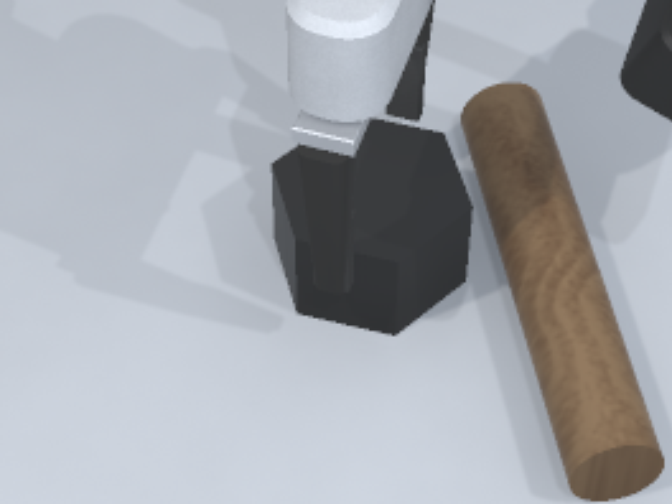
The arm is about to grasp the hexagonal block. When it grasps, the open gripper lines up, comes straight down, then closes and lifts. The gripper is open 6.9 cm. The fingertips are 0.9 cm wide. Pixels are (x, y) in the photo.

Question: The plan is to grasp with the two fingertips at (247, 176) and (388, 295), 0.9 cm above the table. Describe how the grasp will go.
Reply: A finger hits the hexagonal block on the way in.
